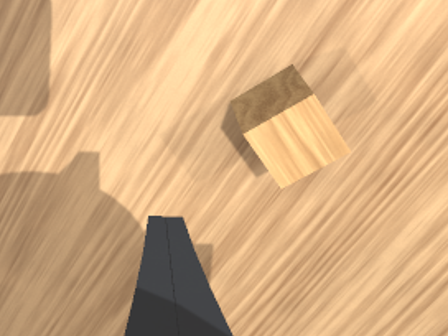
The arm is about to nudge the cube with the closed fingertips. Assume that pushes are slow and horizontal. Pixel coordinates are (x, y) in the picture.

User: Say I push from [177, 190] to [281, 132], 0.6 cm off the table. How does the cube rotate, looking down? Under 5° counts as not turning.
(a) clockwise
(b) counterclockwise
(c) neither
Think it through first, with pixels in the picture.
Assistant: In the picture, it goes mostly right.
The center of mass is at [287, 125]. Projected to the push's height, it's at [281, 114].
The push's line passes below the center of mass.
Pushing right, below the center of mass, turns it counterclockwise.
Answer: b
